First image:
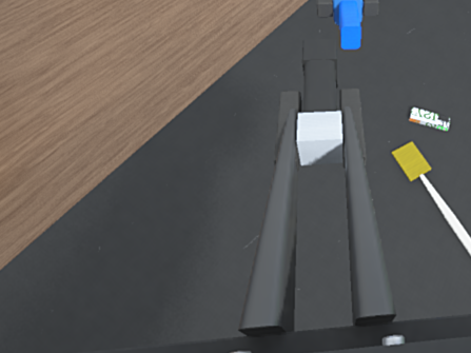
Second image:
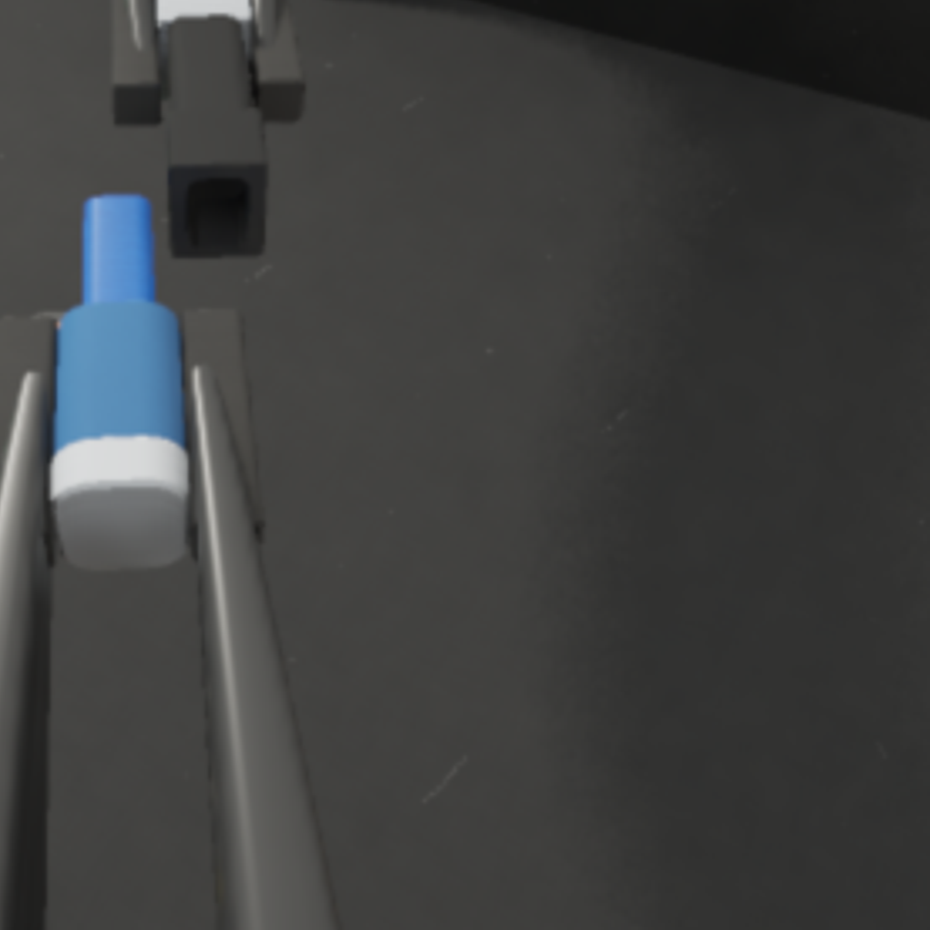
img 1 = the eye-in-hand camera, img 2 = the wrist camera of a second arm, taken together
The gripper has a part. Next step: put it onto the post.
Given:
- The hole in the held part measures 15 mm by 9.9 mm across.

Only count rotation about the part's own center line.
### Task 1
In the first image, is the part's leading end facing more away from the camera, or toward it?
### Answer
Away
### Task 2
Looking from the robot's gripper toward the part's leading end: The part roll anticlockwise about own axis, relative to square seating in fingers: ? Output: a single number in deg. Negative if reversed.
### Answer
0.0
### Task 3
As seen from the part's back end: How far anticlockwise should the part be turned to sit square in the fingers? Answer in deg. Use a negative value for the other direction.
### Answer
0.0
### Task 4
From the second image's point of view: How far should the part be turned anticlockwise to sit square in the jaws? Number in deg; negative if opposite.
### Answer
0.0
